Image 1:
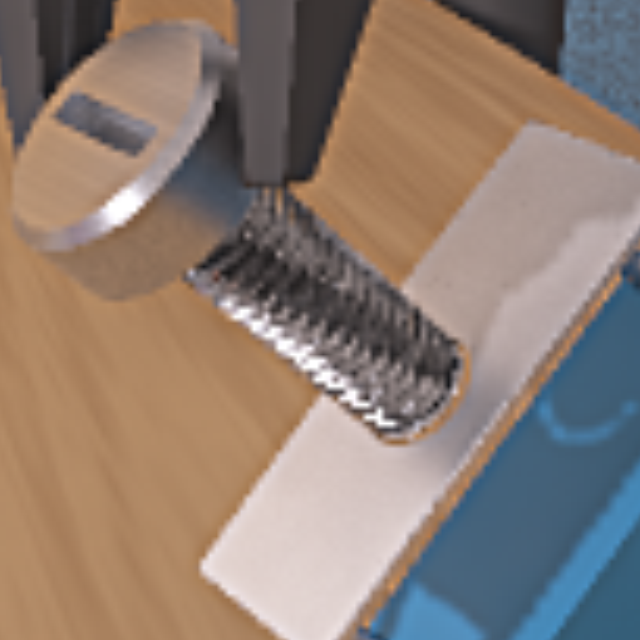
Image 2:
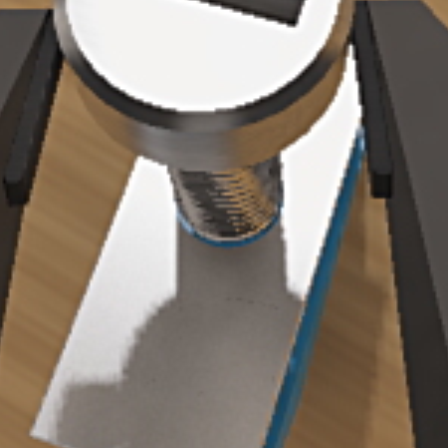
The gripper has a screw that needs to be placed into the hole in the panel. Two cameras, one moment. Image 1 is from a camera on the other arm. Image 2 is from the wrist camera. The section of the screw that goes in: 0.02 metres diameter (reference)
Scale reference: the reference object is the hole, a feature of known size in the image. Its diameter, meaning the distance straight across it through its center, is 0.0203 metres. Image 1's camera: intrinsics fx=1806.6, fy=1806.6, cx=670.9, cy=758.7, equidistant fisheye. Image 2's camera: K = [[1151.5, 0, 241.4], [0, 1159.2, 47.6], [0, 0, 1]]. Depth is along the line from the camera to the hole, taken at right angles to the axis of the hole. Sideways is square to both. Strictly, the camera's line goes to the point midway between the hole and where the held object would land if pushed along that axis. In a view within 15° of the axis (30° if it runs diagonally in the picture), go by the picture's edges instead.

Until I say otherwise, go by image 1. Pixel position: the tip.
(414, 387)
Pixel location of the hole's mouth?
(417, 389)
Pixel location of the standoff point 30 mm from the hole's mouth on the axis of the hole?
(303, 292)
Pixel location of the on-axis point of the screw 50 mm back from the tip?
(215, 217)
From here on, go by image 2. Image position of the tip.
(228, 191)
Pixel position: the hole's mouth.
(229, 193)
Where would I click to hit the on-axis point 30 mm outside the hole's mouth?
(220, 127)
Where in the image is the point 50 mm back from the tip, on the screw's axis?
(213, 69)
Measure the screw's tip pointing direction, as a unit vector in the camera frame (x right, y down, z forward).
[0.03, 0.46, 0.89]
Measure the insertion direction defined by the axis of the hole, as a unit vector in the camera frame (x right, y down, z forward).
[0.03, 0.46, 0.89]
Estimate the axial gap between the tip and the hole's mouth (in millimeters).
0.7 mm
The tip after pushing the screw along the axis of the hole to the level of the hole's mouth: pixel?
(228, 193)
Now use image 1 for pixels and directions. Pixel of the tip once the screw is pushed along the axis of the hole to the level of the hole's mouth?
(417, 389)
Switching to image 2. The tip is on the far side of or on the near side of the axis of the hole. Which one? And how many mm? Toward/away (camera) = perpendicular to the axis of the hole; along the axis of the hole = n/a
0.0 mm
